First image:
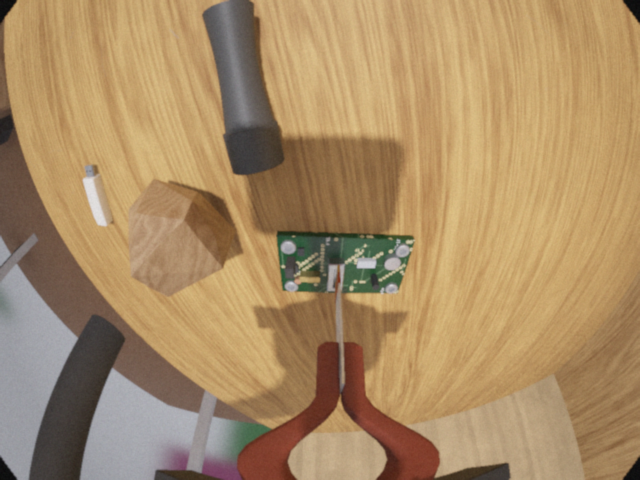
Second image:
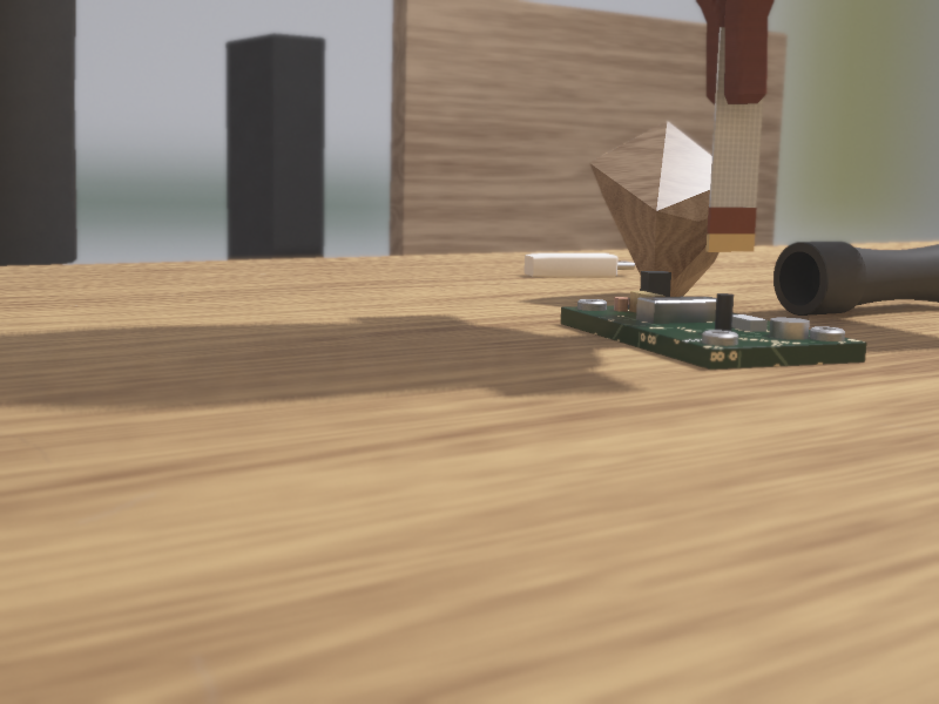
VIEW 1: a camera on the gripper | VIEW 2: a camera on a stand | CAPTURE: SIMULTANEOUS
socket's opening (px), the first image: (335, 279)
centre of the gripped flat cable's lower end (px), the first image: (337, 275)
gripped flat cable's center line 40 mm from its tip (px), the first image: (340, 364)
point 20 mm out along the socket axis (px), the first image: (336, 312)
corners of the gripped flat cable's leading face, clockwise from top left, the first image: (337, 265), (340, 265), (337, 285), (334, 285)
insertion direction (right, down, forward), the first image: [0.03, -0.58, 0.81]
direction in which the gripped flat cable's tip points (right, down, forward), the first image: [0.03, -0.58, 0.81]
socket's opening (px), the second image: (681, 298)
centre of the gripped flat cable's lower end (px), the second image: (730, 251)
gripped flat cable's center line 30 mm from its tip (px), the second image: (738, 116)
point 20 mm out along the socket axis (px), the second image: (686, 208)
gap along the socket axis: 10.3 mm
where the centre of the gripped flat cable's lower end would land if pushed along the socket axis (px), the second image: (727, 297)
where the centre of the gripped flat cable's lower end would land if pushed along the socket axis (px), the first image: (336, 259)
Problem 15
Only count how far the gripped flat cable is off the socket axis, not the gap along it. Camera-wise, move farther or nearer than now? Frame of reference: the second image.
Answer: Nearer
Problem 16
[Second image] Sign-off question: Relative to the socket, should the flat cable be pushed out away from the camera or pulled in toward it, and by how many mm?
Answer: In toward the camera, 7.1 mm
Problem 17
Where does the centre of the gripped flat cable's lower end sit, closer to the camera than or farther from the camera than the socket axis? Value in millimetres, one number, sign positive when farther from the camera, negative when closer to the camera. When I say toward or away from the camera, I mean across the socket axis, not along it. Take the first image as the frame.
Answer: -12.2
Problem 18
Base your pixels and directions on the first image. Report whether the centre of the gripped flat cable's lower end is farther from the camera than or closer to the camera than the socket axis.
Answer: closer
